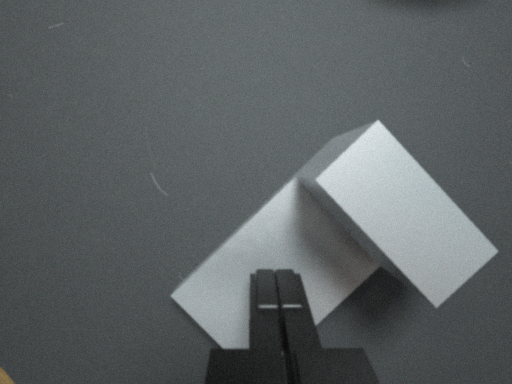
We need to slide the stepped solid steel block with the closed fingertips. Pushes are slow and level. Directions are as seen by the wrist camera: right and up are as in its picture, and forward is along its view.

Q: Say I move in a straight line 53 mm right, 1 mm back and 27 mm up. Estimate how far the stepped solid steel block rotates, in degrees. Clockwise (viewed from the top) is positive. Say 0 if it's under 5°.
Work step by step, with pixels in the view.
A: The push goes from (274, 288) to (391, 229).
In the view, it goes mostly right.
The center of mass is at (332, 235).
The push's line passes below the center of mass.
Pushing right, below the center of mass, turns it counterclockwise.
Answer: -21

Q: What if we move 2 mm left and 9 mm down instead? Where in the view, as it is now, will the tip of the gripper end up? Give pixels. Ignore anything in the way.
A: (269, 308)

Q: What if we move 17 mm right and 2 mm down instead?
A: (313, 291)
